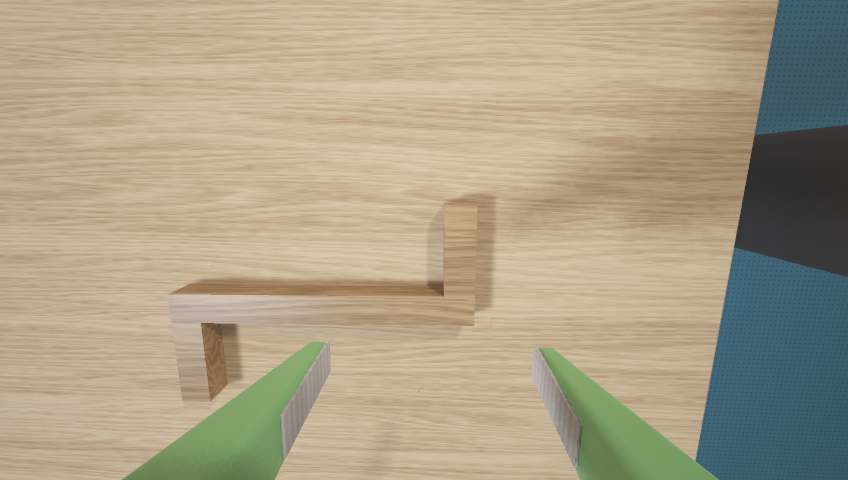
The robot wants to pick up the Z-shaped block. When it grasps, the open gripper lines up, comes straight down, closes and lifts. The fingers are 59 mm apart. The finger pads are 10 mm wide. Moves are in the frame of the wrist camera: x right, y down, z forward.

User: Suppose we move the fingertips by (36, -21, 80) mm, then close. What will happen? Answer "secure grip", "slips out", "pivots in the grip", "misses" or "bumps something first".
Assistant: misses
